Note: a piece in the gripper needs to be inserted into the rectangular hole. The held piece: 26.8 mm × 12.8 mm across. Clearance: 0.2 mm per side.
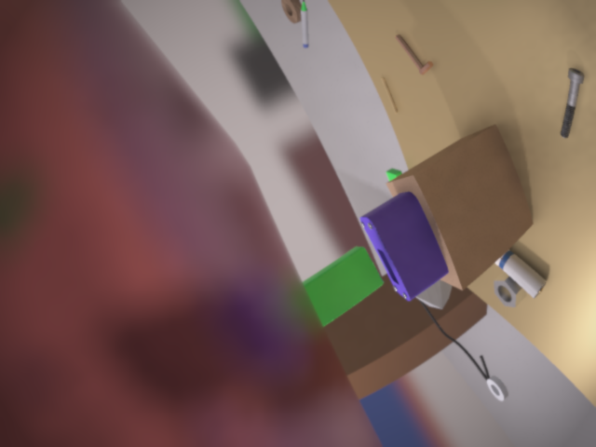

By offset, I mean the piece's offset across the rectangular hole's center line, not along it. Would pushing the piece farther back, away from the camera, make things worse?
No
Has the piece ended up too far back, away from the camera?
No
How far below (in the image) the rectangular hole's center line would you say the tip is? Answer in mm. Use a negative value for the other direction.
-7.2
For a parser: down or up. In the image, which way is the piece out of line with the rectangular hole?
up
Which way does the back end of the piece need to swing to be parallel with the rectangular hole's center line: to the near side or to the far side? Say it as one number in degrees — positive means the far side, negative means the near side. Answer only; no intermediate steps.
11
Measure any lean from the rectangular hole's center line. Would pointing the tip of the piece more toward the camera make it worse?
No
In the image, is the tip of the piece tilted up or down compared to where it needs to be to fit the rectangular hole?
up
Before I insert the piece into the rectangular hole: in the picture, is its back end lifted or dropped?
Dropped
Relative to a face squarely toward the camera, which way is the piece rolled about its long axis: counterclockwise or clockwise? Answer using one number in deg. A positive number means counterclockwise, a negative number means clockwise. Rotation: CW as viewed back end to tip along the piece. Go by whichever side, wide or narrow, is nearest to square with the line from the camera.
-18
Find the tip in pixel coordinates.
[370, 264]
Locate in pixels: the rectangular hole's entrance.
[388, 266]
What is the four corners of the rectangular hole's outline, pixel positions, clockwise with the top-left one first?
[376, 248], [382, 251], [399, 285], [392, 280]
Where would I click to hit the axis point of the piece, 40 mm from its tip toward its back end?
[314, 302]
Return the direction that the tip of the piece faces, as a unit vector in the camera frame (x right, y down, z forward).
[0.84, -0.51, 0.19]
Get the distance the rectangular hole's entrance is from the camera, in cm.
17.3 cm
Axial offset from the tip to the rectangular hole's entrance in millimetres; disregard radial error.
12.4 mm
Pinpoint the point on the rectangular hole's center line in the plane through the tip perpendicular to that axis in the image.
[372, 276]
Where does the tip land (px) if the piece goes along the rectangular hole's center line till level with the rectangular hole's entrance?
[387, 254]
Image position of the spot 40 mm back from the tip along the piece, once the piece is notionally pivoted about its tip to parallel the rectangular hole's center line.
[312, 298]
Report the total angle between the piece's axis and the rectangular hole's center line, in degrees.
12 degrees
